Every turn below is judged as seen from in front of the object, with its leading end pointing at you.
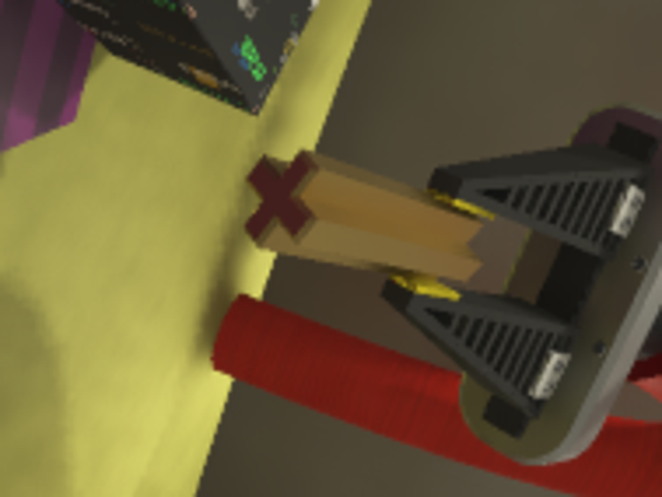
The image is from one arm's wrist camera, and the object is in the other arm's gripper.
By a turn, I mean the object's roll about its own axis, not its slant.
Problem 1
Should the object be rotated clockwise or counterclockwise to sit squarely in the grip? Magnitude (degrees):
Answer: counterclockwise, 19.0 deg

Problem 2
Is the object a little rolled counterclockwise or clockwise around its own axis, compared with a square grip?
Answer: clockwise
